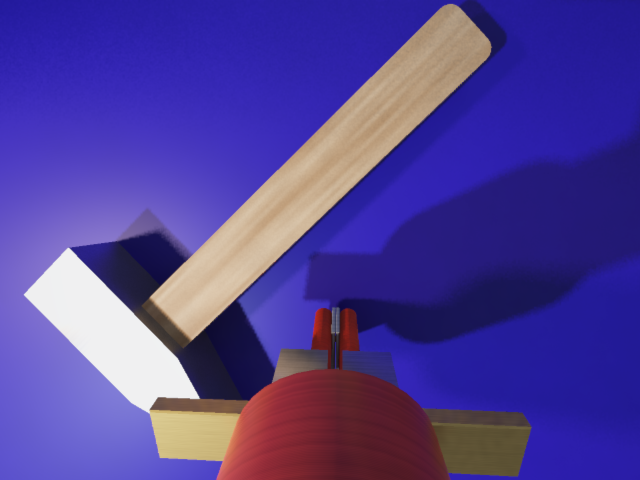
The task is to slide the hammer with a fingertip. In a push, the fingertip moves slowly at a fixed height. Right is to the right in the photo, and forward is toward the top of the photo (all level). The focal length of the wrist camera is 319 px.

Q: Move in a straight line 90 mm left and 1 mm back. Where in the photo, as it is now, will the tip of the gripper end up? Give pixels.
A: [157, 324]

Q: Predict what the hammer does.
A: It slides along with almost no turn.

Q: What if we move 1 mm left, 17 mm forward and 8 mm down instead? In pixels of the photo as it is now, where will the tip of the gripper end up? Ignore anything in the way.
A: [333, 289]

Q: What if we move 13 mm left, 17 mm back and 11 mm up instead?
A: [307, 369]

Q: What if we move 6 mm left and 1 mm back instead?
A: [324, 326]

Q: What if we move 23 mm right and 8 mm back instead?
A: [382, 342]
